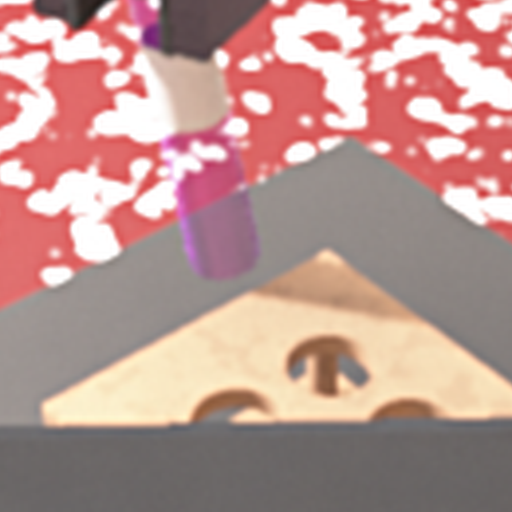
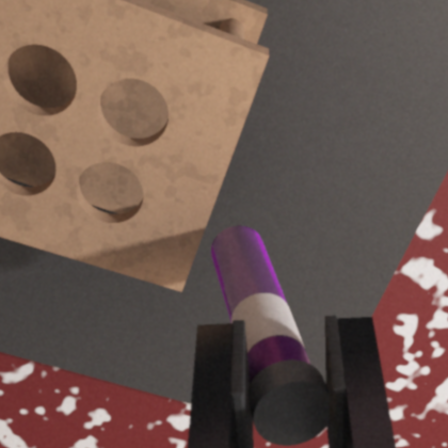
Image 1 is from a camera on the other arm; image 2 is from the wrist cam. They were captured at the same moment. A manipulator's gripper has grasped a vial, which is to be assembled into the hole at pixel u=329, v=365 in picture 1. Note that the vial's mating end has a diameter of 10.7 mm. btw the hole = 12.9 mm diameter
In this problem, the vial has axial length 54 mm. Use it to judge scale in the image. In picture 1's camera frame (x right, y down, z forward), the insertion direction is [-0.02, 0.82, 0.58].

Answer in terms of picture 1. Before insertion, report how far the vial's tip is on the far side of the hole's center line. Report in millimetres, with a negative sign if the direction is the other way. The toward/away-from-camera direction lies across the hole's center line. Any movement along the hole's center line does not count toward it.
22.0
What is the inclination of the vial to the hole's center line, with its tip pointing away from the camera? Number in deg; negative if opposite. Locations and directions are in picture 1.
-5
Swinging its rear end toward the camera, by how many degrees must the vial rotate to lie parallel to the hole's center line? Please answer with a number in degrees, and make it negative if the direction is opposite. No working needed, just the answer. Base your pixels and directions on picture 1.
5
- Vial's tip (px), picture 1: [226, 261]
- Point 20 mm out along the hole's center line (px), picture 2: [96, 244]
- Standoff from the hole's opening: 1.0 mm
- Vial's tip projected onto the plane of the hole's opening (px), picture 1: [226, 266]
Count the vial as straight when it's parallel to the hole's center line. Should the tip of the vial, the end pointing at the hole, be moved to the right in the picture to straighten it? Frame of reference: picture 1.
No
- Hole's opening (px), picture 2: [109, 193]
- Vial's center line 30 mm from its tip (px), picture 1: [188, 93]
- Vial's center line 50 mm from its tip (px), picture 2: [288, 397]
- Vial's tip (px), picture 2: [236, 247]
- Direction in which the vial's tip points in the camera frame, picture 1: [0.15, 0.85, 0.51]
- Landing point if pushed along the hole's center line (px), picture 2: [236, 244]
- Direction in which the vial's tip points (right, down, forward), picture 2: [-0.21, -0.60, 0.77]
